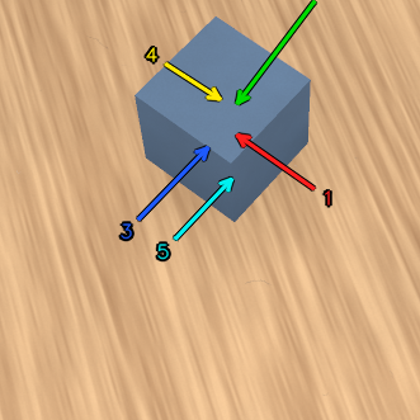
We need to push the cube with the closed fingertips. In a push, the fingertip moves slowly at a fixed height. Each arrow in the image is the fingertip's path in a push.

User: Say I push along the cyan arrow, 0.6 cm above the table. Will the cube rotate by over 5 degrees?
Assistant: Yes
